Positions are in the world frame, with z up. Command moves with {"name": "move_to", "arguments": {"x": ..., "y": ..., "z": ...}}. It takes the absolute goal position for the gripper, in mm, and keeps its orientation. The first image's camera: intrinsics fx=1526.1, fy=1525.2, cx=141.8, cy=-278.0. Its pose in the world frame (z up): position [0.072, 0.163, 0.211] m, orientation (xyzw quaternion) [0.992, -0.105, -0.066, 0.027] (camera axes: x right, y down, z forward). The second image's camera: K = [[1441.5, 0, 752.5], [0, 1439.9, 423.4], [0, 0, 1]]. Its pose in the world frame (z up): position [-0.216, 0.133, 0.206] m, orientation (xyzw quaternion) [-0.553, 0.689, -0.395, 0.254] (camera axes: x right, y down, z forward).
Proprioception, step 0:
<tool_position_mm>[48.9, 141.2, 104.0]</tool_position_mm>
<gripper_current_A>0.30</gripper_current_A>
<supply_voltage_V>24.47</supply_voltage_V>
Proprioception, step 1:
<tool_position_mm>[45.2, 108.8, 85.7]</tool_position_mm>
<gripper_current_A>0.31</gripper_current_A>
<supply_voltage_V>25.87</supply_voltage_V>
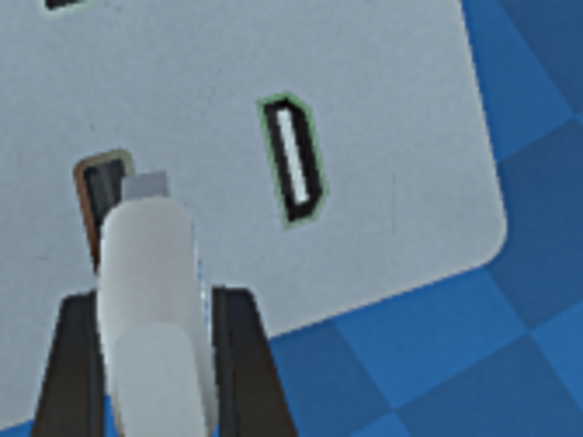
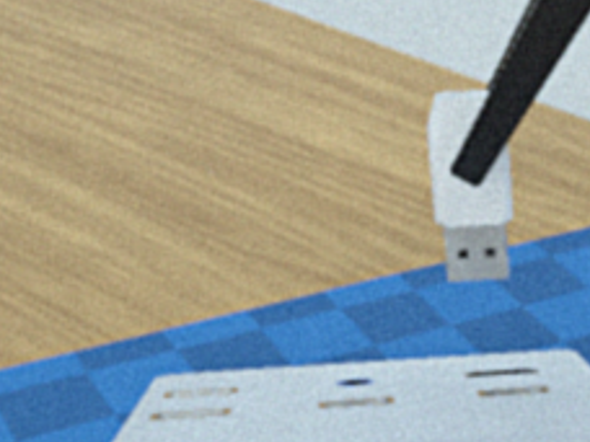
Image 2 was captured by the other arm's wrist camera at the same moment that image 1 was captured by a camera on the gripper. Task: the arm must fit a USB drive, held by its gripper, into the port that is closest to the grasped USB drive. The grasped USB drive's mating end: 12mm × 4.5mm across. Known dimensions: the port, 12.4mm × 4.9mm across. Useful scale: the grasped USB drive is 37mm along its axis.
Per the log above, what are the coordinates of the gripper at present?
[45.2, 108.8, 85.7]
